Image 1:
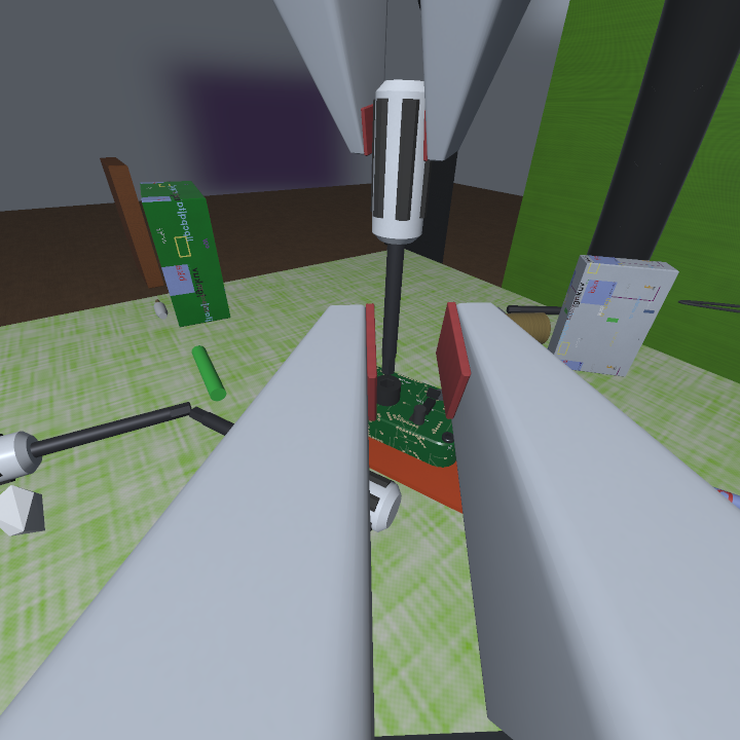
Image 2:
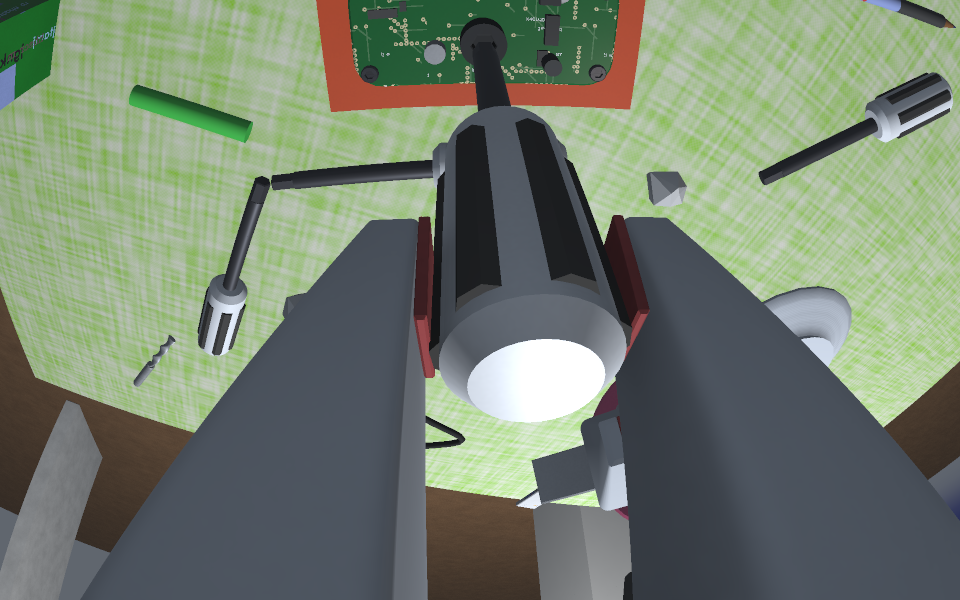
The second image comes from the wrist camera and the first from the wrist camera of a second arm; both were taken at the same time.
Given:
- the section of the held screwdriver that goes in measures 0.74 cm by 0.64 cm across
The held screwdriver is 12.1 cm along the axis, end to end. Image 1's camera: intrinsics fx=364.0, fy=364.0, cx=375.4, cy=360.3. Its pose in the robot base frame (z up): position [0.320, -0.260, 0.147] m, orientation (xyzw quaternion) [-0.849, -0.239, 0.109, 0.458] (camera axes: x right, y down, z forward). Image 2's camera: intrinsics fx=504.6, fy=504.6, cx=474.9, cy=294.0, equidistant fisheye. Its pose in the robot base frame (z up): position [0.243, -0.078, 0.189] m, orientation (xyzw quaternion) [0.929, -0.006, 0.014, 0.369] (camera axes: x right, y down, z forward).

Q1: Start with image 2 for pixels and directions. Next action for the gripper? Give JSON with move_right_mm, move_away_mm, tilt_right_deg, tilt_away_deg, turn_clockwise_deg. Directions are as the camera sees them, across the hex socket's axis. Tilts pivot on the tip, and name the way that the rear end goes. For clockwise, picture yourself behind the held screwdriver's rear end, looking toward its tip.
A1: {"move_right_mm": 0.1, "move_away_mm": 0.1, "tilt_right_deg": 0, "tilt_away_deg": 0, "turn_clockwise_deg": 0}
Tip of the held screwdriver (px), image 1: [387, 371]
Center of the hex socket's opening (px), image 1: [387, 382]
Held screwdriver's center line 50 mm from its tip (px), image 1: [393, 280]
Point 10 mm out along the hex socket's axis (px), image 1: [388, 367]
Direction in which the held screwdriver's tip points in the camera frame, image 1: [-0.03, 0.83, 0.56]
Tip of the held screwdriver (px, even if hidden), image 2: [484, 51]
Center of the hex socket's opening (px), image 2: [483, 45]
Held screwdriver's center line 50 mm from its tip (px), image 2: [495, 113]
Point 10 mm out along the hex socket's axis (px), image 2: [485, 54]
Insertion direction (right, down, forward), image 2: [-0.03, -0.69, 0.73]
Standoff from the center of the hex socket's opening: 7.2 mm
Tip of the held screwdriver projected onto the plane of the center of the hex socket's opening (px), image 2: [483, 45]
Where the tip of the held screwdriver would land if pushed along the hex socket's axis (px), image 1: [387, 382]
